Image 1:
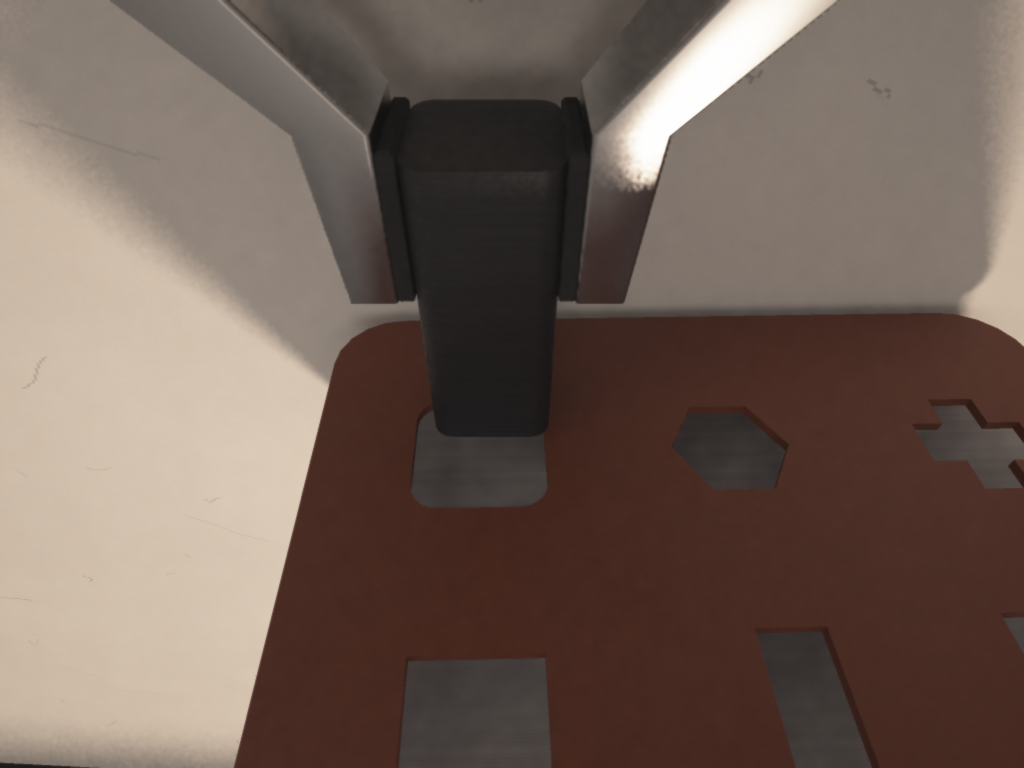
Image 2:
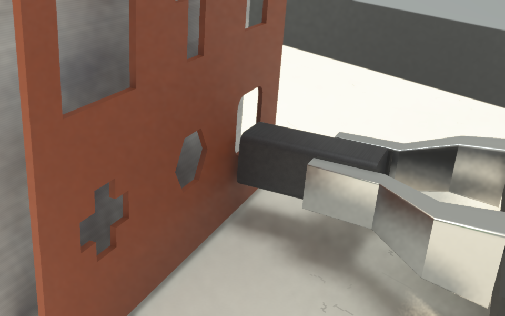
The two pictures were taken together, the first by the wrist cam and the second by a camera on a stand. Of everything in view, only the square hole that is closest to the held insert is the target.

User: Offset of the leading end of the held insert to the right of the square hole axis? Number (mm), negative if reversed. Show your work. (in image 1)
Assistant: Tip at [492, 393], square hole at [479, 449]
Gap along the axis ≈ 1.7 mm
Pushed straight in, it lands at [493, 400]
Its miss has a component of 15.8 px to the right
Scale that way ≈ 6.1 px/mm
Offset = 15.8 / 6.1 = 2.6 mm
Answer: 2.6

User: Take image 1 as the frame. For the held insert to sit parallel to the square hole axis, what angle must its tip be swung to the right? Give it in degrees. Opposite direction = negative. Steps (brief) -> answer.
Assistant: Tip at [492, 393]
30 mm back along its center line: [487, 241]
If it were straight, that would be at [487, 241]
The difference has a component of 0.0 px to the right
At about 7.6 px/mm, that's 0.0 / 7.6 = 0.0 mm
Its tail end leans asin(0.0 / 30) = 0° that way
Answer: 0

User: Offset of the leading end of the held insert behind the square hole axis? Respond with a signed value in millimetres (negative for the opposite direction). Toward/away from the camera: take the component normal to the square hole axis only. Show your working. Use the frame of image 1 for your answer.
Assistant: Image 1: tip at [492, 393], square hole at [479, 449]
Image 2: tip at [249, 152], square hole at [249, 120]
Let g be the gap along the axis, d the offset away from image 1's camera, and s the offset to the right in image 1
s ≈ 2.6 mm
In image 1 it looks 9.2 mm out along the axis: 0.6 g + 0.8 d - 0.02 s = 9.2
In image 2 it looks 2.2 mm out along the axis: 0.93 g + 0.14 d - 0.33 s = 2.2
Solving: g = 1.7 mm, d = 10.3 mm
Answer: 10.3

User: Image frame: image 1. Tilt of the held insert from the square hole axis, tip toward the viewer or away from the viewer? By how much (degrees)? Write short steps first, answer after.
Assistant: Tip at [492, 393]
30 mm back along its center line: [487, 241]
If it were straight, that would be at [487, 241]
The difference has a component of 0.0 px away from the viewer
At about 4.34 px/mm, that's 0.0 / 4.34 = 0.0 mm
Its tail end leans asin(0.0 / 30) = 0° that way
Answer: 0°

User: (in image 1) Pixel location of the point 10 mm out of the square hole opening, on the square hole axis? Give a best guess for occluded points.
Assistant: [477, 408]

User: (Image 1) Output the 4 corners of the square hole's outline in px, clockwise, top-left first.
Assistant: [419, 401], [541, 399], [549, 505], [407, 508]

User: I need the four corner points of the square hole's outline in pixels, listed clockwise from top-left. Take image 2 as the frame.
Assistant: [238, 98], [263, 83], [259, 139], [234, 159]

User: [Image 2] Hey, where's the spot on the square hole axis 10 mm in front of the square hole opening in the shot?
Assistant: [276, 126]

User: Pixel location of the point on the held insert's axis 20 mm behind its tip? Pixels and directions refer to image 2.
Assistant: [304, 164]

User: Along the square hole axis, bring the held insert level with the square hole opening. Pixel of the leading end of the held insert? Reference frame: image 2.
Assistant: [244, 150]
